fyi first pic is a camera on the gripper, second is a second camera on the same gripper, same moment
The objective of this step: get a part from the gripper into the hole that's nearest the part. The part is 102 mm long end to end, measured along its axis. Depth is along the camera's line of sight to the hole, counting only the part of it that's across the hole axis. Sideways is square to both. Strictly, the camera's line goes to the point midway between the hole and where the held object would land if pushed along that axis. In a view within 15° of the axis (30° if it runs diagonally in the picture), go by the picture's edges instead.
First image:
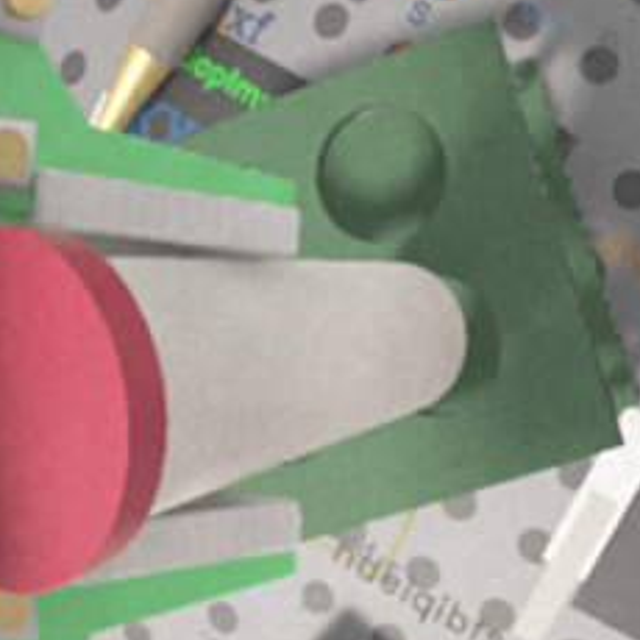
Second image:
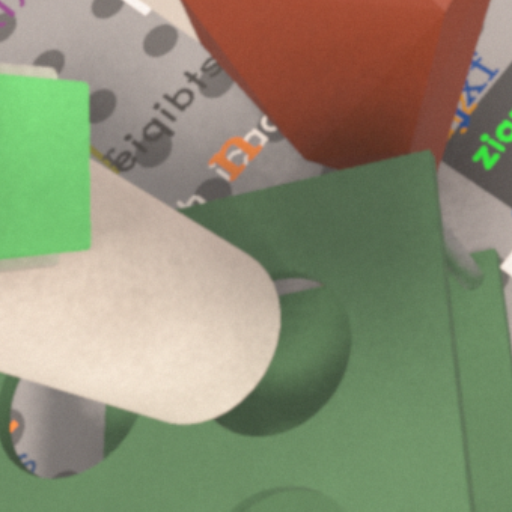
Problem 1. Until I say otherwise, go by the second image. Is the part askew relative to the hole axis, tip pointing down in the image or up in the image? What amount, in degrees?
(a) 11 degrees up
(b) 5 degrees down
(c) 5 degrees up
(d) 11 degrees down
c

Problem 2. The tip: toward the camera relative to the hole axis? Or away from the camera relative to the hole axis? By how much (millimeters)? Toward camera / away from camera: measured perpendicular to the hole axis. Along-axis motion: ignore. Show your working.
The second image: tip at (201, 334), hole at (271, 351)
The first image: tip at (397, 337), hole at (433, 346)
Let g be the gap along the axis, d the offset away from the second image's camera, and s the offset downward in the second image
s ≈ 3.5 mm
In the second image it looks 9.6 mm out along the axis: 0.5 g + 0.86 d - 0.02 s = 9.6
In the first image it looks 5.2 mm out along the axis: 0.29 g - 0.69 d + 0.66 s = 5.2
Solving: g = 15.4 mm, d = 2.3 mm
Answer: away, 2.3 mm
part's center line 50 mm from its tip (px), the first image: (262, 361)
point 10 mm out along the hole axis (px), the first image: (418, 353)
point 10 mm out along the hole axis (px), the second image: (243, 332)
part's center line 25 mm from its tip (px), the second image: (96, 286)
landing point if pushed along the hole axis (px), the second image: (247, 363)
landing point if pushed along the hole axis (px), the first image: (421, 329)
